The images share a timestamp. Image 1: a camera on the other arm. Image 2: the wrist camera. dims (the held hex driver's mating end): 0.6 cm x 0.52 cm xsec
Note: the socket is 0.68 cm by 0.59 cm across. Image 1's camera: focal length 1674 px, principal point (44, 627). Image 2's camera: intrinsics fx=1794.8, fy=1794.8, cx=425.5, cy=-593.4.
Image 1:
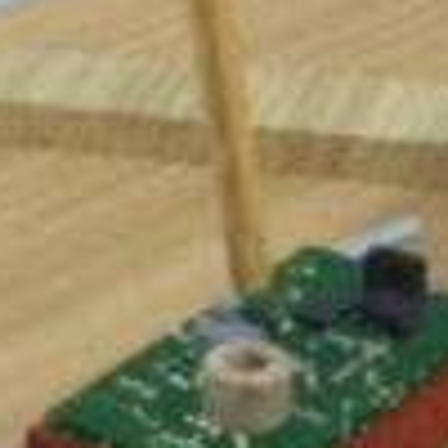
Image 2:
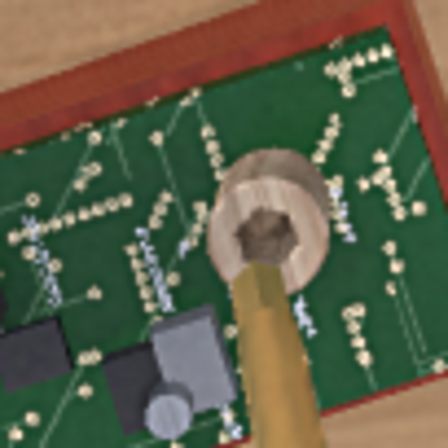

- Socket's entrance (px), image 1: (247, 360)
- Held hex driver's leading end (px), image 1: (253, 284)
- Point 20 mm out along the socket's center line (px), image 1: (252, 231)
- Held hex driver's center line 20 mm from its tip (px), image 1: (233, 155)
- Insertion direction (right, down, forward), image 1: [0.04, 0.78, 0.62]
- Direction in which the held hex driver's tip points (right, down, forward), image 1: [0.21, 0.71, 0.67]
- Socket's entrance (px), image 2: (267, 239)
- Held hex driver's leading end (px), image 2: (257, 287)
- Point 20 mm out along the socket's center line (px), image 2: (248, 335)
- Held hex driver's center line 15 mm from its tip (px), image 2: (274, 367)
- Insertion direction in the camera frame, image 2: [0.00, 0.01, 1.00]
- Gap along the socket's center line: 12.4 mm
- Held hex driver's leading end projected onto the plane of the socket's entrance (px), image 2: (268, 231)
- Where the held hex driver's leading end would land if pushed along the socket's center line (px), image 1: (249, 363)
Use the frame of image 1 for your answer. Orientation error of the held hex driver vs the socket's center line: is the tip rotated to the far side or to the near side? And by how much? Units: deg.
Far side, 6°
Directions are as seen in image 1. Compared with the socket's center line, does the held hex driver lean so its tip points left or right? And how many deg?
Right, 9°
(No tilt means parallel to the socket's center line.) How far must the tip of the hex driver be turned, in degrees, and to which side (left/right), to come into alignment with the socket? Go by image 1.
9 degrees, left
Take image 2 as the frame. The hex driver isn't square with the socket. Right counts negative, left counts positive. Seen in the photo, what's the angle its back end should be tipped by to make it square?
11°
